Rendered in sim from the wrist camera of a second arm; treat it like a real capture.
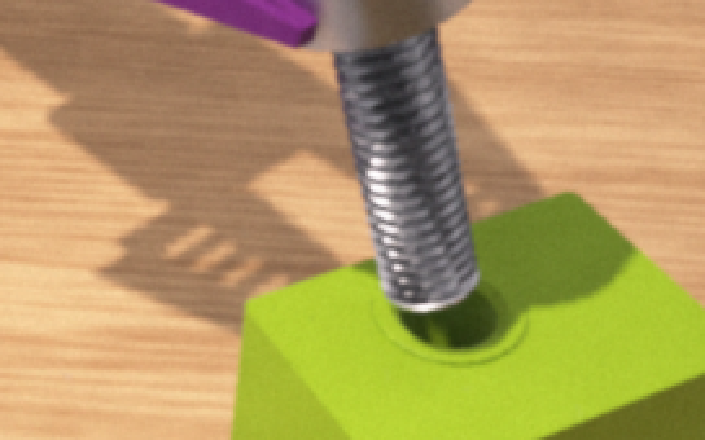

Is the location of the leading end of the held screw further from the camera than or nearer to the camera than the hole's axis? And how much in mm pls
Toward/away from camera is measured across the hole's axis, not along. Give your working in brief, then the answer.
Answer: Bottom at [430, 283], hole at [449, 307]
Gap along the axis ≈ 14.7 mm
Pushed straight in, it lands at [418, 334]
Its miss has a component of 33.2 px nearer to the camera
Scale that way ≈ 3.17 px/mm
Offset = 33.2 / 3.17 = 10.5 mm
Final answer: nearer, 10.5 mm

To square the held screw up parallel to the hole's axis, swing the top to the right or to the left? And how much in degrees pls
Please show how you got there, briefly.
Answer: Bottom at [430, 283]
50 mm back along its center line: [389, 70]
If it were straight, that would be at [478, 78]
The difference has a component of 88.7 px to the left
At about 5.57 px/mm, that's 88.7 / 5.57 = 15.9 mm
Its top leans asin(15.9 / 50) = 19° that way, so its bottom points to the right
Final answer: right, 19°

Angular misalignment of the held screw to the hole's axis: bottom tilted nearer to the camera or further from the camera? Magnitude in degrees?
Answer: nearer, 2°

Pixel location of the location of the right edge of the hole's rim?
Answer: [499, 317]

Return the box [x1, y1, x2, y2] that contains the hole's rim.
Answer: [399, 273, 499, 342]

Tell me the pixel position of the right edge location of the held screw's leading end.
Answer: [475, 281]

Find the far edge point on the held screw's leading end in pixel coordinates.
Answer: [437, 256]
